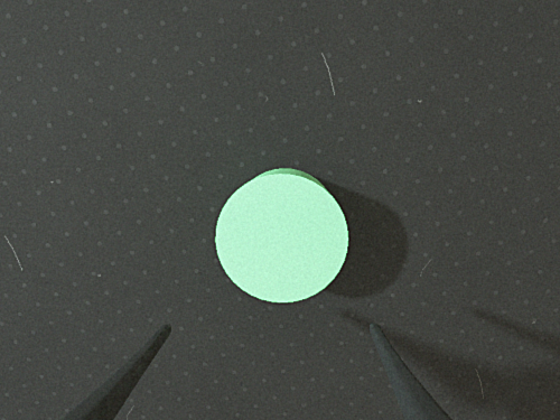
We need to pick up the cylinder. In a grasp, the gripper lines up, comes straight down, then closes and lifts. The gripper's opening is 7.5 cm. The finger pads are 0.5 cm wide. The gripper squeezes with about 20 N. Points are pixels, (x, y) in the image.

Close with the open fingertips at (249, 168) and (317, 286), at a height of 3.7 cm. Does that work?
Yes.
